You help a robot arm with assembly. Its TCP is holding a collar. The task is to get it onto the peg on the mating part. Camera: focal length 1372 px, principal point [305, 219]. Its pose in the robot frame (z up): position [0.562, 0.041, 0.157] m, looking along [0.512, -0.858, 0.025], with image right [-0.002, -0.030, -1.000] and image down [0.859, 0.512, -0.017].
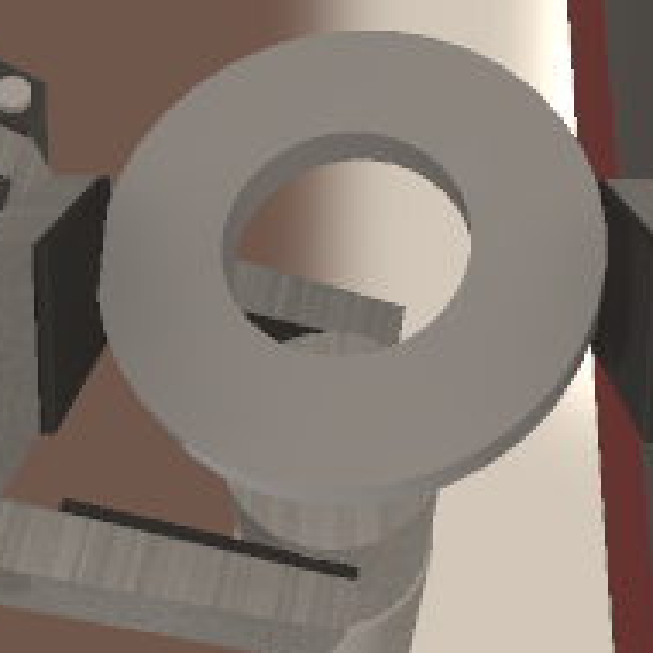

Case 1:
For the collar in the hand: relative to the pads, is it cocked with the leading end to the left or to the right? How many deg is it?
right, 7°
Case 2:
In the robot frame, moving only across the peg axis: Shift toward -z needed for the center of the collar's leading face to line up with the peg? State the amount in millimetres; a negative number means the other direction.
-2
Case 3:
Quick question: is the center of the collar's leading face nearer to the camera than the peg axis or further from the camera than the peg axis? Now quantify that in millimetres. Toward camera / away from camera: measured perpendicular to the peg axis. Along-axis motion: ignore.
further, 17 mm
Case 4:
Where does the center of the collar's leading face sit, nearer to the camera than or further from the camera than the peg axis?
further
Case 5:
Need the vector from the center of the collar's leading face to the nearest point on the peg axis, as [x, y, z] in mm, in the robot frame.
[8.5, 14.3, 2.0]
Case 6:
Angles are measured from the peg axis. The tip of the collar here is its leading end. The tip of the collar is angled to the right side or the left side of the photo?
It is angled to the right side.
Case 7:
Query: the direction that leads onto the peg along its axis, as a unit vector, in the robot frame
[0.86, -0.51, -0.01]
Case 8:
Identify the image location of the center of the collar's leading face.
[351, 264]
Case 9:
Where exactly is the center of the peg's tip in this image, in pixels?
[332, 436]
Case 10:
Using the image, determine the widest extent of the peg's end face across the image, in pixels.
228 px
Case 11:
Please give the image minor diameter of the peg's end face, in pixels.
216 px
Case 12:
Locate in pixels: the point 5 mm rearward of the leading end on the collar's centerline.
[346, 244]
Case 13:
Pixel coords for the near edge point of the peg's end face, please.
[331, 549]
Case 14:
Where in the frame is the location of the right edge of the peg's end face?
[446, 437]
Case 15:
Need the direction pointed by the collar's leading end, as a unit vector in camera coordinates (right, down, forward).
[0.15, 0.47, 0.87]
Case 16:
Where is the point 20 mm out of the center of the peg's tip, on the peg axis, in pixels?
[330, 367]
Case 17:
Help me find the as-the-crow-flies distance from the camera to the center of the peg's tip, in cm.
15.6 cm
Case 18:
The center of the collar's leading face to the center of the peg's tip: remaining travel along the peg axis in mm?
10 mm
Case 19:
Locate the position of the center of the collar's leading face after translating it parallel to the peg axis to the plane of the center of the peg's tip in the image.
[351, 302]
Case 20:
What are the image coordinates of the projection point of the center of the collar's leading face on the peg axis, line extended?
[331, 404]
